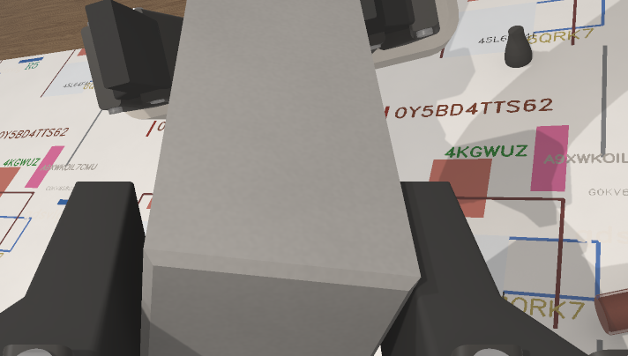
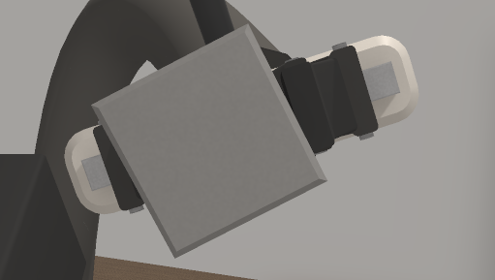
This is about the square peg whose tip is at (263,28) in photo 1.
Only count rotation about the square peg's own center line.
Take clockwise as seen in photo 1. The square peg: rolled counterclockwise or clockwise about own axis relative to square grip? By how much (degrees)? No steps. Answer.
Clockwise, 9.4 deg
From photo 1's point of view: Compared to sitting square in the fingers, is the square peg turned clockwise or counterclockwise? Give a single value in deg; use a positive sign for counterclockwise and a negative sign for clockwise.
-9.4
